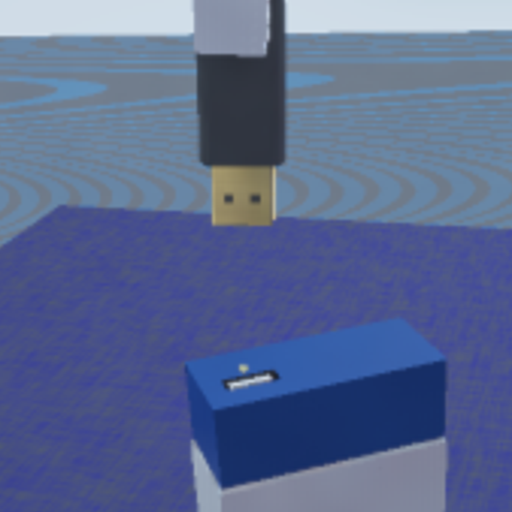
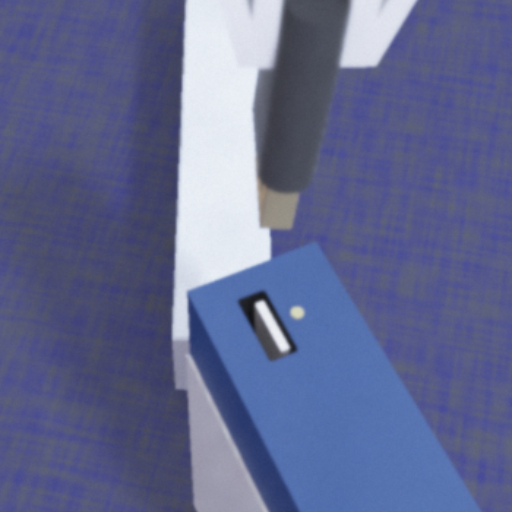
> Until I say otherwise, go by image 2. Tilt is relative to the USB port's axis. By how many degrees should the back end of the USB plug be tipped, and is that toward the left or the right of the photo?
4.7°, toward the left.

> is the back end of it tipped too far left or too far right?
right

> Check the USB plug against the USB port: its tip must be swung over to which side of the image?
Right

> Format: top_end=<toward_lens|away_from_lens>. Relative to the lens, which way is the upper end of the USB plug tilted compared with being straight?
top_end=toward_lens

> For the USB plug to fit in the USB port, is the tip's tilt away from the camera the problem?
Yes

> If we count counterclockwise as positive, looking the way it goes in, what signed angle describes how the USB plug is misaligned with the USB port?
-21.9°

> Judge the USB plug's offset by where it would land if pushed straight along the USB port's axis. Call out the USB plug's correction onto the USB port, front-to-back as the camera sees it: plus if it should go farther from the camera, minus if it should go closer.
+0.8 mm

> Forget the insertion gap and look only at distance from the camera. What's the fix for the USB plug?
Move it away from the camera.
